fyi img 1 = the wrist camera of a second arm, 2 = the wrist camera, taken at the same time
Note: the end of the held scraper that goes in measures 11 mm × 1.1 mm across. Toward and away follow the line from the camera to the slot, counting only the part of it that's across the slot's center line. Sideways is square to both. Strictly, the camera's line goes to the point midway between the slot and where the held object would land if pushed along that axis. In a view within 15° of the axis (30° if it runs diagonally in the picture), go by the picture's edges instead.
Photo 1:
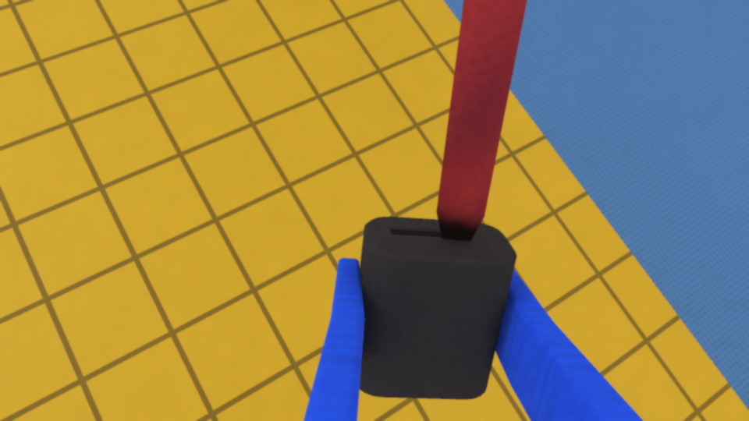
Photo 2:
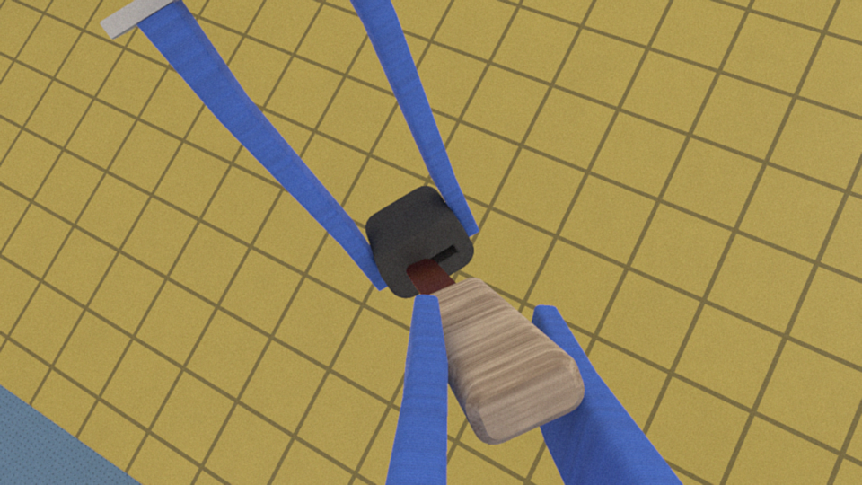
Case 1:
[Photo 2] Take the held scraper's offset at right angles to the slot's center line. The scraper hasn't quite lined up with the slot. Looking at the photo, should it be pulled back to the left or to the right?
It should be pulled back to the right.

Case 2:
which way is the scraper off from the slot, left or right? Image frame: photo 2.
left

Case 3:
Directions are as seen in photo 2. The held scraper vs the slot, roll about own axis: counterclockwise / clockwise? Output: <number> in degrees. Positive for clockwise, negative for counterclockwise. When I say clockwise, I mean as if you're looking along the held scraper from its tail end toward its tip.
10

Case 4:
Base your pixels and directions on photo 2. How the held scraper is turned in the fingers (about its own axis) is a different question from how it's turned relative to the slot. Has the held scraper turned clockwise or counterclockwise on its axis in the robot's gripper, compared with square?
counterclockwise

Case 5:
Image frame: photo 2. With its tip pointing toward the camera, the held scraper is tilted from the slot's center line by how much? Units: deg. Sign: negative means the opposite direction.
-15

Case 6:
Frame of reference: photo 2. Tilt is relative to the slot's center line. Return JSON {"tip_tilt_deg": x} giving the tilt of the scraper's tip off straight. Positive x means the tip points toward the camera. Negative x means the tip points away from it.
{"tip_tilt_deg": -15}
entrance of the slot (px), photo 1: (418, 231)
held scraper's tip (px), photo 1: (456, 239)
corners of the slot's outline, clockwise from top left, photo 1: (390, 226), (444, 230), (447, 236), (392, 233)
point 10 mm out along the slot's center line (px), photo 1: (424, 194)
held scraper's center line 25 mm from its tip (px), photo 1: (470, 150)
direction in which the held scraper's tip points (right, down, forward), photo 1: [-0.03, 0.79, 0.61]
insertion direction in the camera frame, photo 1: [-0.10, 0.92, 0.39]
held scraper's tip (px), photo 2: (416, 262)
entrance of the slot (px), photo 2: (440, 258)
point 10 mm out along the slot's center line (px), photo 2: (446, 269)
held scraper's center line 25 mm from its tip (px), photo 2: (427, 276)
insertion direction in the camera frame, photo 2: [-0.22, -0.40, 0.89]
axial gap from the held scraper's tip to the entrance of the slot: 0.4 mm
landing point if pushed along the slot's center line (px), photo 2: (416, 262)
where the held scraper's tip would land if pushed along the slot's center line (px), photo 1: (455, 240)

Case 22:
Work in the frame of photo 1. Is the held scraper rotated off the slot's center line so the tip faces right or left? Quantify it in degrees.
1° right

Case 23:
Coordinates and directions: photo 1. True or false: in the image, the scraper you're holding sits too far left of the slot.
False

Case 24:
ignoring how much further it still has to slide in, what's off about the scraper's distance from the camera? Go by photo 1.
it's too close

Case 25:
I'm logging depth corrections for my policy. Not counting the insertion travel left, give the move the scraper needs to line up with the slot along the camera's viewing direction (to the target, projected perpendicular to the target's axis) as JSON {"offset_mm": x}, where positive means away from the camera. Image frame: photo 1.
{"offset_mm": 1.6}
